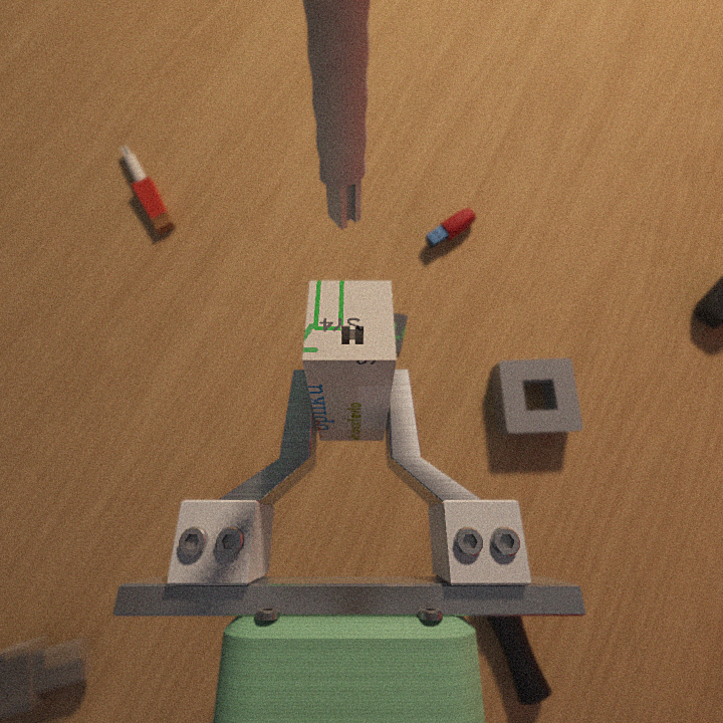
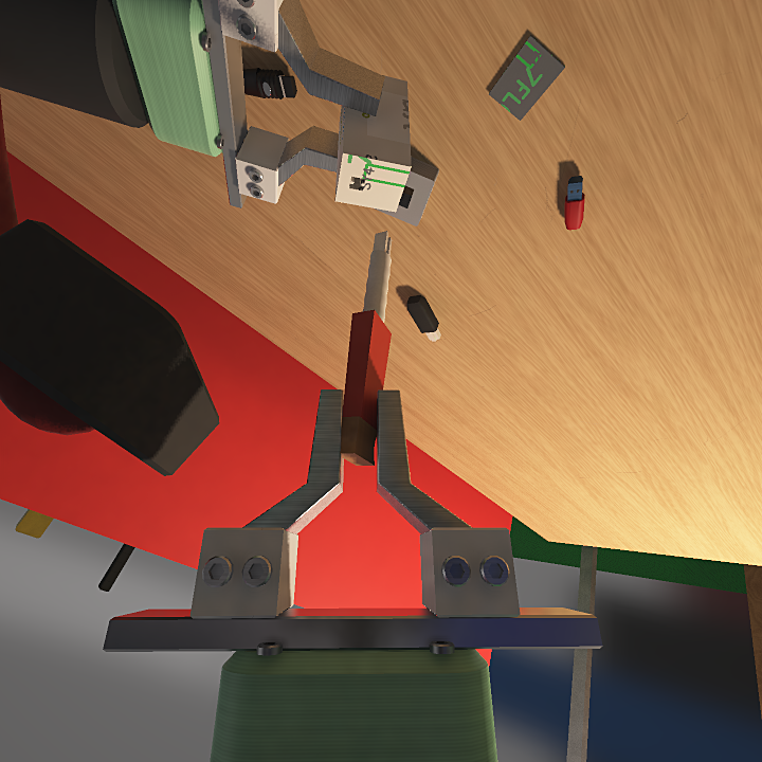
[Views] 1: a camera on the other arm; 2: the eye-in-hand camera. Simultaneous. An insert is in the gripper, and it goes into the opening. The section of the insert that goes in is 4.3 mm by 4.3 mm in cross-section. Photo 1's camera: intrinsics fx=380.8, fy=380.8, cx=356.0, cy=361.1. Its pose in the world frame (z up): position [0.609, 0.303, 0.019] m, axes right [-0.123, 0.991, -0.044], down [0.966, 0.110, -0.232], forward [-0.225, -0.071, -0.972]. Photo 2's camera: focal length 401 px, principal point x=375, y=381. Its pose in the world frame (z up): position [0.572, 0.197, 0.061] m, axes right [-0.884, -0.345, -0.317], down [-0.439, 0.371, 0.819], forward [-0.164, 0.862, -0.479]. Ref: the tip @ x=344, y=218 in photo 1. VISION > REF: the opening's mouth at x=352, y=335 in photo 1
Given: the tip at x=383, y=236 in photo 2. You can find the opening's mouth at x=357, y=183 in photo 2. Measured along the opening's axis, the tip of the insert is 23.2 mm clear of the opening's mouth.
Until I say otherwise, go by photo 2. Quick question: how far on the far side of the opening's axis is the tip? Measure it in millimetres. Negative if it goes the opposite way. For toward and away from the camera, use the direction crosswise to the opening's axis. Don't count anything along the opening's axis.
0.5

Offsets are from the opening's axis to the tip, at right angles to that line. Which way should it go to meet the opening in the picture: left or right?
Left

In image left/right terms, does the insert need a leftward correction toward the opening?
Yes
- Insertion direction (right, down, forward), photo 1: [0.00, 0.54, 0.84]

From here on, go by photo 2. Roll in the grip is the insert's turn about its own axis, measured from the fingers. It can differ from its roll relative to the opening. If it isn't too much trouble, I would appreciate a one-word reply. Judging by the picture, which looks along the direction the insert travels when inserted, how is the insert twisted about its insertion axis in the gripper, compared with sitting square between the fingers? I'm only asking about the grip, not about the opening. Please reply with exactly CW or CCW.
CCW
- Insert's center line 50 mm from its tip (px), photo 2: x=366, y=372

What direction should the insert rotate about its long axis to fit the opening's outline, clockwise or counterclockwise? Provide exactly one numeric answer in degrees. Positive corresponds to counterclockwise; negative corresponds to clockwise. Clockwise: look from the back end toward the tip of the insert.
-36

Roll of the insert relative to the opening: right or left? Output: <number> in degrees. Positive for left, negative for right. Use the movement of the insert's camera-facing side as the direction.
36
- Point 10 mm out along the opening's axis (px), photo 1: x=351, y=304
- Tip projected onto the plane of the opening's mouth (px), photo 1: x=347, y=303
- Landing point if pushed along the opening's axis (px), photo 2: x=383, y=185
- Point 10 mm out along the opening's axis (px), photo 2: x=356, y=205

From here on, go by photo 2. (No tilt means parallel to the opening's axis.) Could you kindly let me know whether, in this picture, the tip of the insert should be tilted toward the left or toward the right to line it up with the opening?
The tip should be tilted toward the left.

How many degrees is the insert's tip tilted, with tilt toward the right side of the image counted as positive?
6°

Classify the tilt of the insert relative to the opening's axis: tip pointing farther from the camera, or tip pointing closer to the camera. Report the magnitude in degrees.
Farther, 1 deg

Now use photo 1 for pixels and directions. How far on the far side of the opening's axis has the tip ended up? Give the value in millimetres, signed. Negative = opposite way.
9.1

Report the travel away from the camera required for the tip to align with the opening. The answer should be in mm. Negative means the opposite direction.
-9.1
